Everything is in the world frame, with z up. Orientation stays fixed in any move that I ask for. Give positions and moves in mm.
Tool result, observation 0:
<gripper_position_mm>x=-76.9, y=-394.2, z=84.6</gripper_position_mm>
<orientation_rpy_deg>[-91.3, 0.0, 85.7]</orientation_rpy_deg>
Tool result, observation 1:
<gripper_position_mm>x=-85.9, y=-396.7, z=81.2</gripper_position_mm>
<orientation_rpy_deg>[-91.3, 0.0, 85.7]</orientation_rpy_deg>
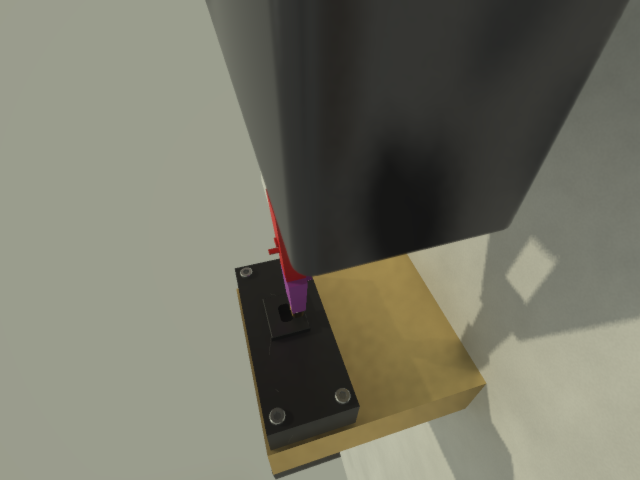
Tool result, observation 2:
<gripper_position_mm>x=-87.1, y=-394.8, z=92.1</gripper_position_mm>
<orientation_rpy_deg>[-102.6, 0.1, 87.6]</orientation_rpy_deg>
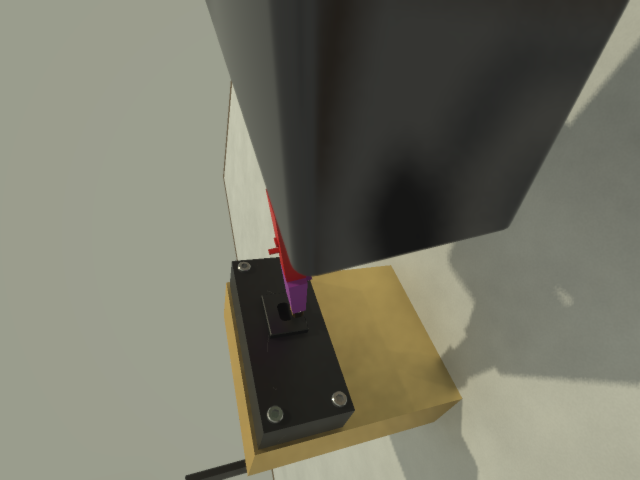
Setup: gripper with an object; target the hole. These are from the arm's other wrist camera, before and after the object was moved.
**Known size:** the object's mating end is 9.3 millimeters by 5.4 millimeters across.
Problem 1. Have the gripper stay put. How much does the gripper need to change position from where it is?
x=0.0, y=0.0, z=0.0
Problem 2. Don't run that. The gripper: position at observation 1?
x=-85.9, y=-396.7, z=81.2
